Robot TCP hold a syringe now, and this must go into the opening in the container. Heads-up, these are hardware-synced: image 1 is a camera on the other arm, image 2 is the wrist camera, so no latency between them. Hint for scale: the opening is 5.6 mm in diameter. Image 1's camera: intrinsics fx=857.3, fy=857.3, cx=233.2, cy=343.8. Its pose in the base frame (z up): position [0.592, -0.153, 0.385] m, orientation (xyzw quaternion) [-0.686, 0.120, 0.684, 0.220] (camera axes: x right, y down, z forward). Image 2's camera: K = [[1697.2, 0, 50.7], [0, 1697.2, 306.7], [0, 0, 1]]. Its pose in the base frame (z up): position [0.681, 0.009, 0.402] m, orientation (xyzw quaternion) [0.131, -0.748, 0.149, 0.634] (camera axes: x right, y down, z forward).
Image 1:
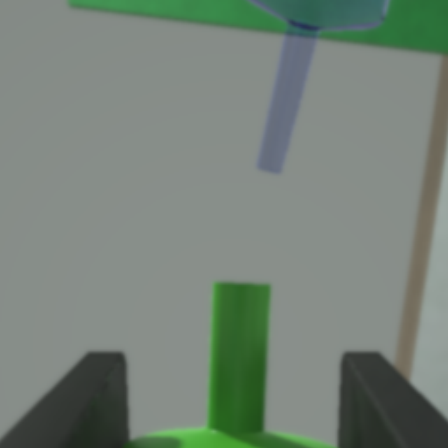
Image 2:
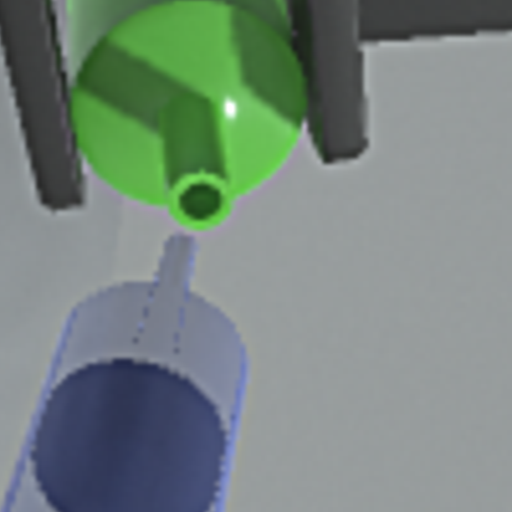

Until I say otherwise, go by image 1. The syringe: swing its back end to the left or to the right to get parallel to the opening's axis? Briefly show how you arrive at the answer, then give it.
Tip at (268, 170)
20 mm back along its center line: (303, 26)
If it were straight, that would be at (275, 23)
The difference has a component of 28.5 px to the right
At about 7.3 px/mm, that's 28.5 / 7.3 = 3.9 mm
Its back end leans asin(3.9 / 20) = 11° that way, so its tip points to the left
So: Left
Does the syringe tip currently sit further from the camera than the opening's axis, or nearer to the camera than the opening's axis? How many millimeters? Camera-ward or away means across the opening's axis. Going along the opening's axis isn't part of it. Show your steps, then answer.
Image 1: tip at (268, 170), opening at (242, 283)
Image 2: tip at (181, 246), opening at (200, 201)
Let g be the gap along the axis, d the offset away from image 1's camera, and s the offset to the right in image 1
s ≈ 3.0 mm
In image 1 it looks 15.7 mm out along the axis: 1.0 g - 0.01 d = 15.7
In image 2 it looks 4.9 mm out along the axis: 0.53 g + 0.85 d - 0.01 s = 4.9
Solving: g = 15.7 mm, d = -4.0 mm
So: Nearer, 4.0 mm
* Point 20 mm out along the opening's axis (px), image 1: (248, 143)
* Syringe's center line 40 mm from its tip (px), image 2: (126, 461)
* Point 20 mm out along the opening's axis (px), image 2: (212, 291)
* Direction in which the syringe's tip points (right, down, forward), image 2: [0.20, -0.56, 0.80]
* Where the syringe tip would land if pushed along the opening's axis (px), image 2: (173, 178)
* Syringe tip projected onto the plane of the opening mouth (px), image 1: (263, 283)
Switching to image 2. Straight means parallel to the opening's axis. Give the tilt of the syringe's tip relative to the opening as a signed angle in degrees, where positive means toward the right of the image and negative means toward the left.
+11°
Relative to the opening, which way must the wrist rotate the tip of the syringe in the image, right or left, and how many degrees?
Left, 11 degrees
